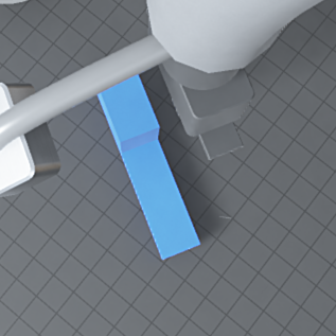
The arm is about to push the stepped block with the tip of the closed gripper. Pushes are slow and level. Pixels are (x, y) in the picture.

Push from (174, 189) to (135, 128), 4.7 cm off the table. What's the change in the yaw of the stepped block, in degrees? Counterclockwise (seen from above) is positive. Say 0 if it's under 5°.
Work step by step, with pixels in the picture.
In the picture, it goes mostly up.
The center of mass is at (134, 132). Projected to the push's height, it's at (134, 126).
The push's line passes through the center of mass.
Pushing up, through the center of mass, slides it with almost no turn.
Answer: 0
